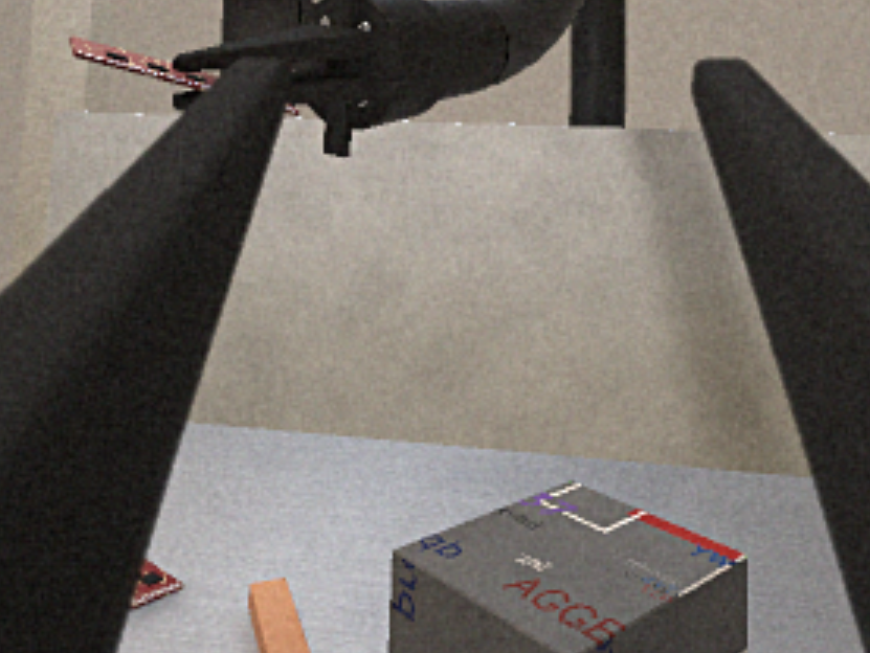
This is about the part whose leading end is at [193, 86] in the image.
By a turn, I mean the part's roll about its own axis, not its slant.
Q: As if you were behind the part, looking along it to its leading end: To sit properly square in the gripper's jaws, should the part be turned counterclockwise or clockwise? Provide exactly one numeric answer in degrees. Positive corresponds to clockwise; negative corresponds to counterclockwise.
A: 17
